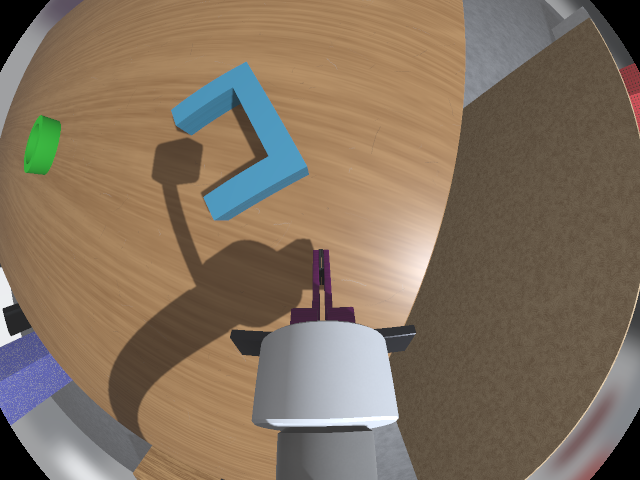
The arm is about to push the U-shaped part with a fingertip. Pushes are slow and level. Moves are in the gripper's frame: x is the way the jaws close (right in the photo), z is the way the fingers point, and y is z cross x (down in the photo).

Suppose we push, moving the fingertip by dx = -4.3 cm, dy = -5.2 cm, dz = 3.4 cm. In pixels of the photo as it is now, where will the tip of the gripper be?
(262, 177)

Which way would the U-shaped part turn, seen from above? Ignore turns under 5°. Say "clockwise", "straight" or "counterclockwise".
straight

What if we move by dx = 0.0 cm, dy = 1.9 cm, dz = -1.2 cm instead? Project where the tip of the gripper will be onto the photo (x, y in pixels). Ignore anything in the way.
(321, 286)
